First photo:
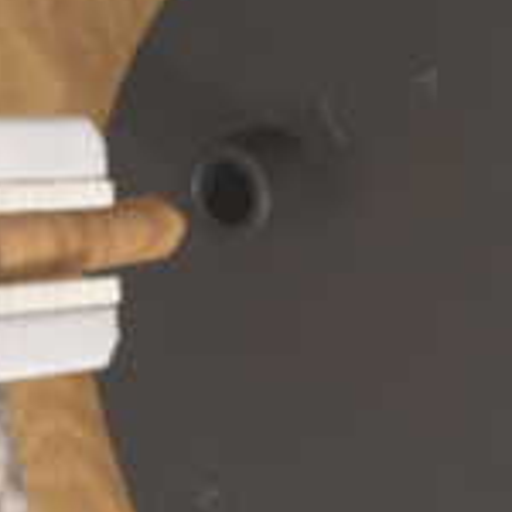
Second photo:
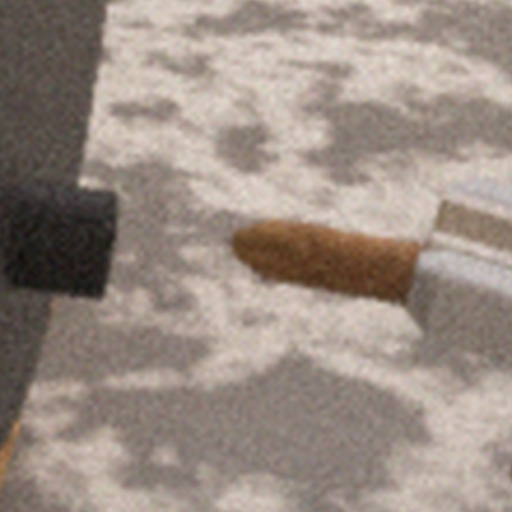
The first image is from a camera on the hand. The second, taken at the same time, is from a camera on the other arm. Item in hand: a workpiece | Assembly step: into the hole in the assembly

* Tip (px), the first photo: [175, 224]
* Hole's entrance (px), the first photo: [222, 193]
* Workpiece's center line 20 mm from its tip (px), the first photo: [36, 244]
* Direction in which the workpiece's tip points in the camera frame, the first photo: [0.55, -0.17, 0.82]
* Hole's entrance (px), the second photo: [110, 246]
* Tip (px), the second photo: [232, 242]
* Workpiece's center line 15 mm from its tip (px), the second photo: [407, 273]
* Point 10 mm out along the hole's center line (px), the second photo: [223, 264]
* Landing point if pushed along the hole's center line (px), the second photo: [113, 224]
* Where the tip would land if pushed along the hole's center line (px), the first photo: [239, 198]
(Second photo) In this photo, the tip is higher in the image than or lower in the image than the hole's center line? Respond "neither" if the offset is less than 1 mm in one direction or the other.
Higher
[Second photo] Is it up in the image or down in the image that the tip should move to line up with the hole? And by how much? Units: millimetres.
Down, 1.9 mm
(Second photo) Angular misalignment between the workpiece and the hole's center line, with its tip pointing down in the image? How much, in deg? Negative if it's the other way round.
-2
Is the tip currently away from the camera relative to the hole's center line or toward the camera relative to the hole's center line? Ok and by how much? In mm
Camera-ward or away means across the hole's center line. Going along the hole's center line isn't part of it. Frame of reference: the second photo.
Toward, 0.4 mm
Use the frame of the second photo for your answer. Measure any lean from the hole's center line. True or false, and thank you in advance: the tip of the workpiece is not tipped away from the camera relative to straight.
False
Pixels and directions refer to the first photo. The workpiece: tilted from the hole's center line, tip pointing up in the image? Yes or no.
No
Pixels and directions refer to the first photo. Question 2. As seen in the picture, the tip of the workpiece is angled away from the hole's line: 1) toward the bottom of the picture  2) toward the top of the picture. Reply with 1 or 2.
1
